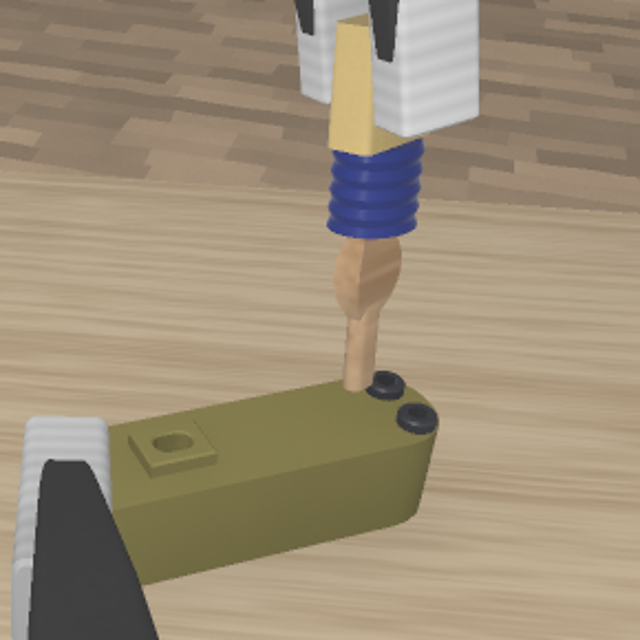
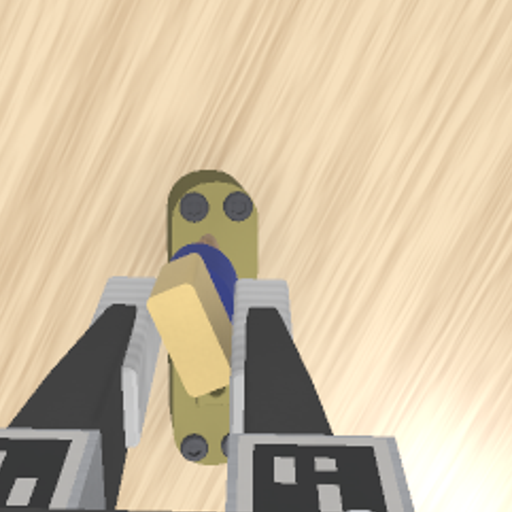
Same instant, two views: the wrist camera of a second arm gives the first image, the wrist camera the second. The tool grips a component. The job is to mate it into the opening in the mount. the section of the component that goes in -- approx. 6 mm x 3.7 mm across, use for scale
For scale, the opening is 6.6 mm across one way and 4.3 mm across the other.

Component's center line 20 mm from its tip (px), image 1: x=367, y=273

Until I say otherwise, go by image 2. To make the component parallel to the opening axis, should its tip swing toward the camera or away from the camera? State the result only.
Toward
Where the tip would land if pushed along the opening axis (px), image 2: x=208, y=243

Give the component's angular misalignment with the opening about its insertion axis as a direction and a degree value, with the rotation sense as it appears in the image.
anticlockwise 24 deg

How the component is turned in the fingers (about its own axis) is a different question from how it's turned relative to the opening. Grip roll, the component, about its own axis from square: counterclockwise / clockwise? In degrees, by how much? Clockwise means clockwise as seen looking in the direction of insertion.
24° counterclockwise
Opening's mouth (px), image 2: x=216, y=383
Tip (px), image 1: x=357, y=384

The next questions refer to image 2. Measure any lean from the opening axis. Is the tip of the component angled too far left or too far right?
Too far right
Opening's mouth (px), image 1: x=173, y=441
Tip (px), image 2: x=210, y=246

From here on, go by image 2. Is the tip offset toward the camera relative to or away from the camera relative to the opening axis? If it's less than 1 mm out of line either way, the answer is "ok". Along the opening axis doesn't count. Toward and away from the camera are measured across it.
Toward
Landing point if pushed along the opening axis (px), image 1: x=355, y=396
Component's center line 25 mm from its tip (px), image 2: x=203, y=277
